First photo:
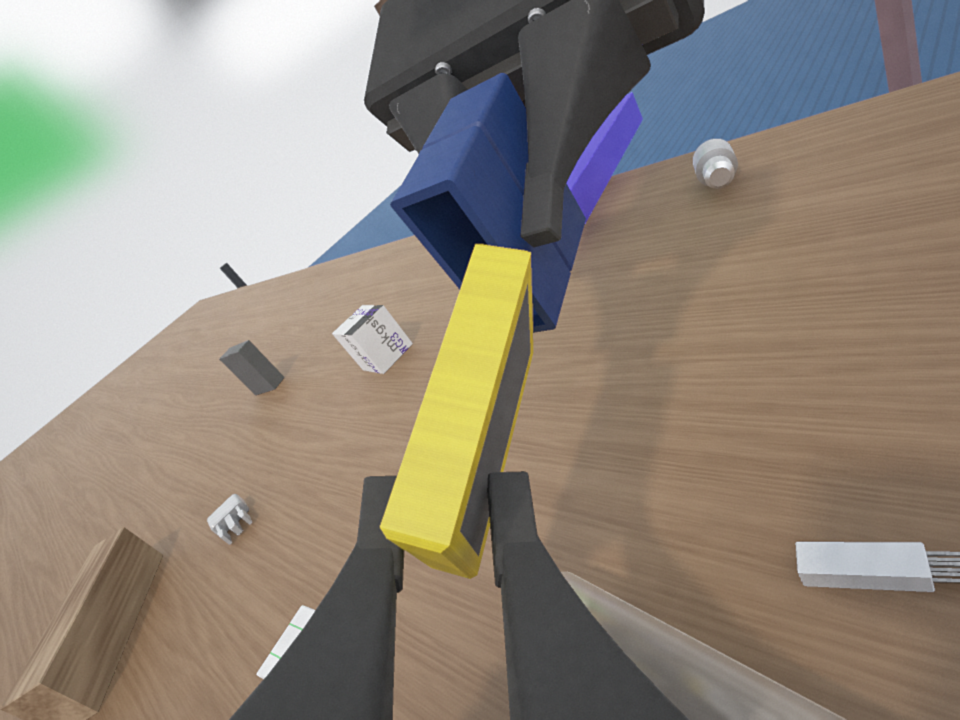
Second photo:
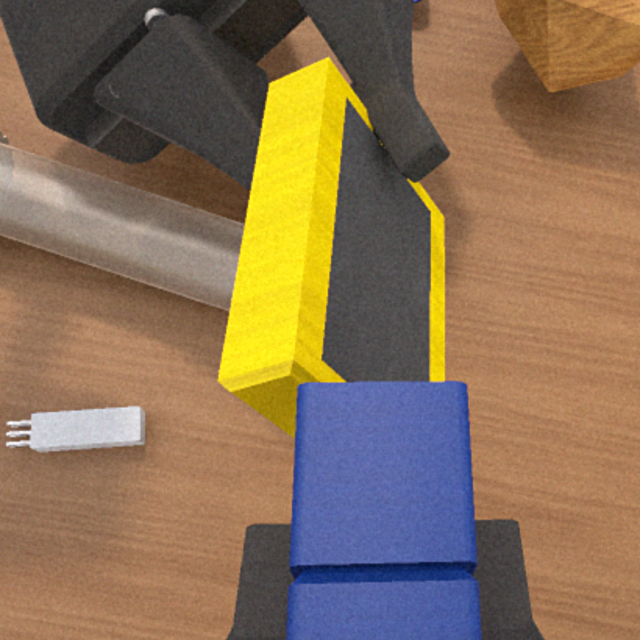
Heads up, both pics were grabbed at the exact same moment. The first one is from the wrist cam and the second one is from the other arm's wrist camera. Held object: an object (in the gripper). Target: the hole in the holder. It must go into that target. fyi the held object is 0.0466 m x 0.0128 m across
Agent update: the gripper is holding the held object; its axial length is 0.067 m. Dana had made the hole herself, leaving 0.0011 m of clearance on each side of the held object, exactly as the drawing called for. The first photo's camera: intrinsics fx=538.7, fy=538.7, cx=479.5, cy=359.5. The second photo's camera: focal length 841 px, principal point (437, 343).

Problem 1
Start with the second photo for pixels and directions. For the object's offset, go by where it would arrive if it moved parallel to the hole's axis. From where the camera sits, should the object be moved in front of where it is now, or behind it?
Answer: in front
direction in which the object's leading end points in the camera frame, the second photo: [0.00, 0.83, -0.56]
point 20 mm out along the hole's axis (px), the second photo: (382, 338)
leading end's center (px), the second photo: (343, 448)
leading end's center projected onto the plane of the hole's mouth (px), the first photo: (514, 288)

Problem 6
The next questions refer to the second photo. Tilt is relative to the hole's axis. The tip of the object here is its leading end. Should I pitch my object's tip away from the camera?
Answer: Yes.

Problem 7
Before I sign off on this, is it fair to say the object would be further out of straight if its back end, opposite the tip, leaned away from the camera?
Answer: Yes

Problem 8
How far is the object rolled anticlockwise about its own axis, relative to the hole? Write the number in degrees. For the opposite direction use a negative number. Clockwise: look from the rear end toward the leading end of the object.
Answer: -30

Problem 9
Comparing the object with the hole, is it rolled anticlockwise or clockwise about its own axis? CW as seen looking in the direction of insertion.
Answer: clockwise
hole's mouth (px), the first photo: (478, 270)

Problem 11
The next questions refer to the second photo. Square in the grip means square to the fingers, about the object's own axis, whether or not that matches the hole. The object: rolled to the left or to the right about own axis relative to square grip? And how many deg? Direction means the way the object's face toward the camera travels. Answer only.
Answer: 9° right
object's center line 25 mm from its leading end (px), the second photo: (352, 319)
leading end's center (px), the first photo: (509, 301)
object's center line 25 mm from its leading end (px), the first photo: (485, 385)
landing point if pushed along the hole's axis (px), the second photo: (343, 478)
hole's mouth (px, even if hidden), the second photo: (383, 459)
